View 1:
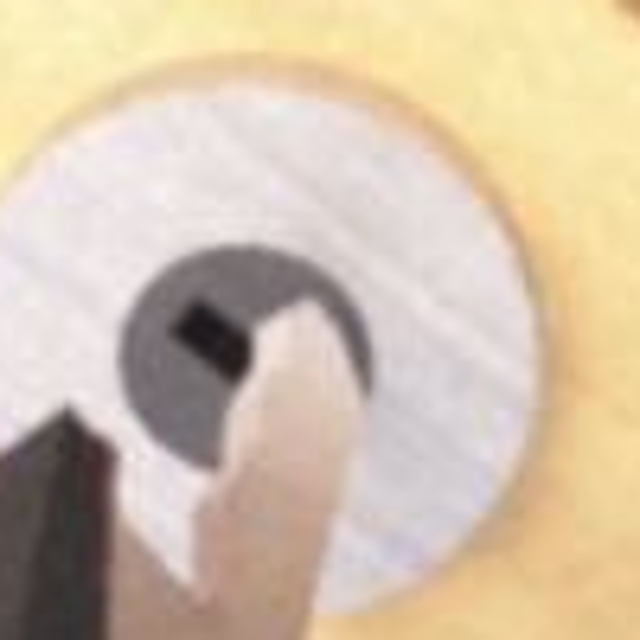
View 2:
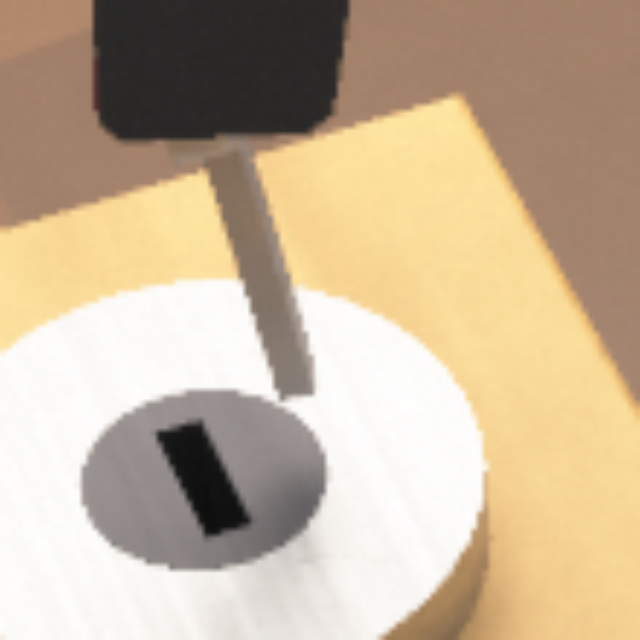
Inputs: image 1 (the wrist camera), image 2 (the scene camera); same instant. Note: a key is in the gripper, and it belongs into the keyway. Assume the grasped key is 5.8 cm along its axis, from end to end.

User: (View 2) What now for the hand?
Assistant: Swing the key's rear end 8.0° to the right and 4.0° away from the viewer, pivoting on its tip. Twist it 13.2° anticlockwise, as seen from its rear end. Move the key 5.9 mm to the left and 1.7 mm toward the viewer. Then slide it straight in.
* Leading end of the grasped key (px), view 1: [308, 324]
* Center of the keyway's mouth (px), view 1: [244, 363]
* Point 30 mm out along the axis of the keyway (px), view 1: [195, 620]
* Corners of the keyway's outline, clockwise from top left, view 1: [198, 295], [324, 394], [291, 430], [165, 332]
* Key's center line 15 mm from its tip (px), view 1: [267, 481]
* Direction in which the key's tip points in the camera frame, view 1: [0.16, -0.55, 0.82]
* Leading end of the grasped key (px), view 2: [298, 377]
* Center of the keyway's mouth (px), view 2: [203, 478]
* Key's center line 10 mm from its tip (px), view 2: [262, 262]
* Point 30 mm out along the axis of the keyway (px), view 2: [163, 90]
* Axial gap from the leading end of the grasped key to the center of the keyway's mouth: 5.5 mm
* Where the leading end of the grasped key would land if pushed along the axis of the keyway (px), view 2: [304, 446]
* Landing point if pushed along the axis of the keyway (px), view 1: [315, 283]
